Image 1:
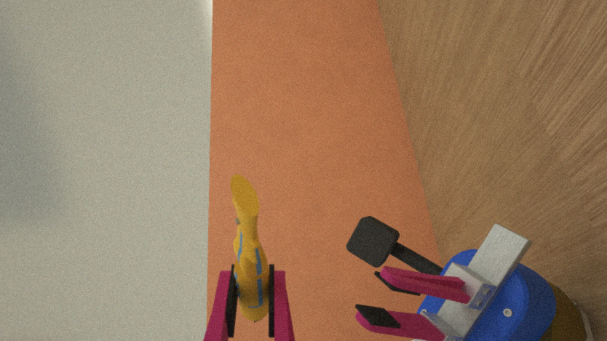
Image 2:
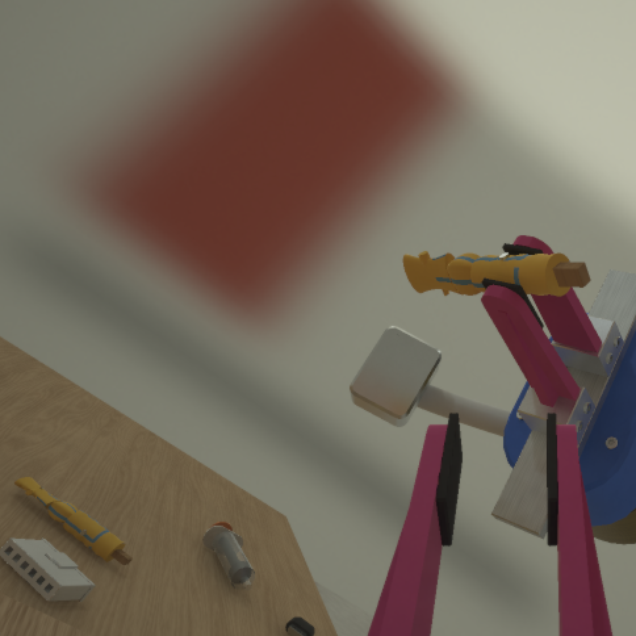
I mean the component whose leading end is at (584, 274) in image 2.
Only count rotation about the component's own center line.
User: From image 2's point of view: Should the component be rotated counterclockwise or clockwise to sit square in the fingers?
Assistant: counterclockwise
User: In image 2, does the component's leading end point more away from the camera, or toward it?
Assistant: toward
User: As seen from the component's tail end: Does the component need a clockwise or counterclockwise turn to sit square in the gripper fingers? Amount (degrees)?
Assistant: 22° clockwise
